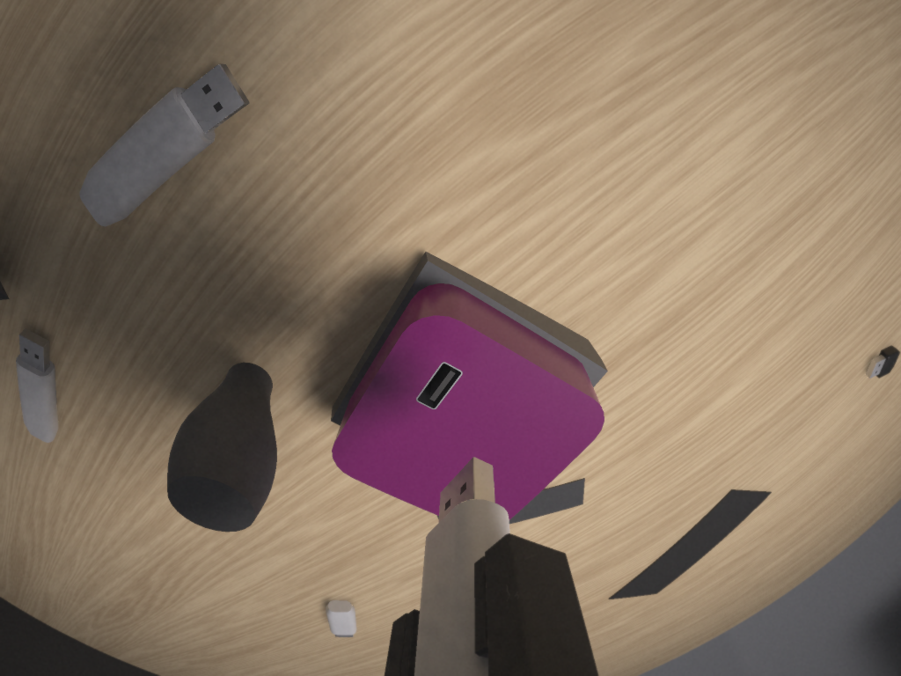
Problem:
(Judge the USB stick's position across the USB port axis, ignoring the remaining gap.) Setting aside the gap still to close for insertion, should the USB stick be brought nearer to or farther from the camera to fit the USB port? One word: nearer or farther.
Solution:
nearer

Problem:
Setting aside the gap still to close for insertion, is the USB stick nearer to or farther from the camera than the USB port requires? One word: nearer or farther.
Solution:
farther

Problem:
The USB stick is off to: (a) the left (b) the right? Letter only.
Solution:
b

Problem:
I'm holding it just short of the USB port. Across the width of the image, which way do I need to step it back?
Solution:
To the left.
